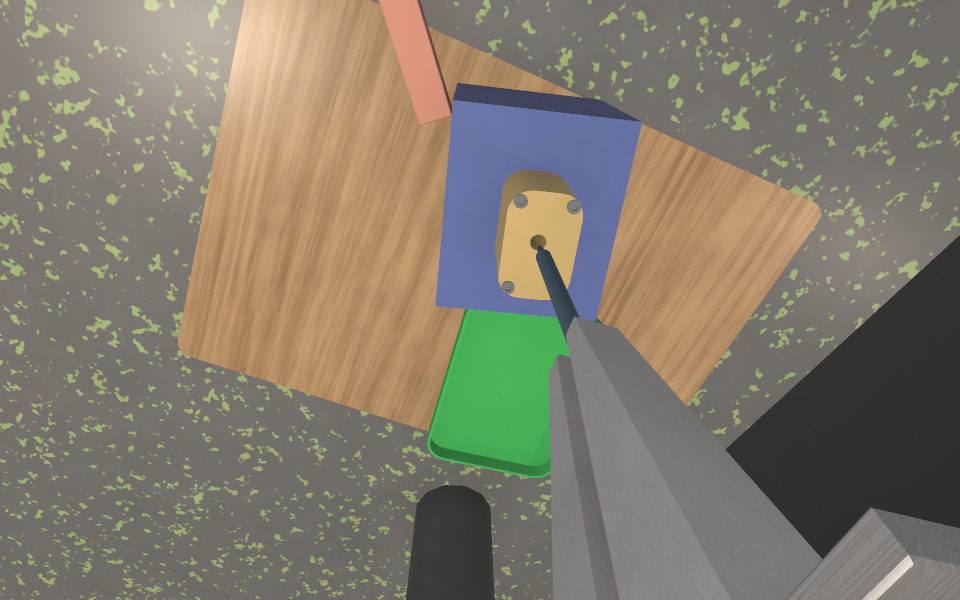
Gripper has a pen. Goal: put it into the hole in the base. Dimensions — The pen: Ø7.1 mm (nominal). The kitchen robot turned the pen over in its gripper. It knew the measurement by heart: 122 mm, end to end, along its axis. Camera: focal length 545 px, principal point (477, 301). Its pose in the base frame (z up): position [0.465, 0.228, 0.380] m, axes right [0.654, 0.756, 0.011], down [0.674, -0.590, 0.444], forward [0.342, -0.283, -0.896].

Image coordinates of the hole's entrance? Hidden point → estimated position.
(538, 242)
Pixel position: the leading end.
(539, 245)
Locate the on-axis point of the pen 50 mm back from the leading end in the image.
(555, 285)
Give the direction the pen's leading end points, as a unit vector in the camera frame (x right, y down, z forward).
[-0.02, -0.41, 0.91]
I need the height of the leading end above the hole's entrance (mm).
2 mm
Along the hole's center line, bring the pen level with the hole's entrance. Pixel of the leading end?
(538, 244)
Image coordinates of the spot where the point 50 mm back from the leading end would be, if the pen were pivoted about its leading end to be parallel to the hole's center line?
(553, 290)
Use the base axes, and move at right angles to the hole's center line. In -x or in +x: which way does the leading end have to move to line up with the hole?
-x
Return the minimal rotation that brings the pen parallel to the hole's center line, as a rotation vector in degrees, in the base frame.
[2, 1, 0]
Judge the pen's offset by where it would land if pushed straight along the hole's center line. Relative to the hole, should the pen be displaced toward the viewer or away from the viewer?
Toward the viewer
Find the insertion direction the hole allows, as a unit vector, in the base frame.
[0.00, 0.00, -1.00]
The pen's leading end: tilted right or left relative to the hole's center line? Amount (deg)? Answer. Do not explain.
Left, 1°
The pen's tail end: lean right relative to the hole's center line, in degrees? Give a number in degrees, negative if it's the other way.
1
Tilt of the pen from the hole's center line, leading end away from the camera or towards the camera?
Away
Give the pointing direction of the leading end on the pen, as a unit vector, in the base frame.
[0.02, -0.04, -1.00]
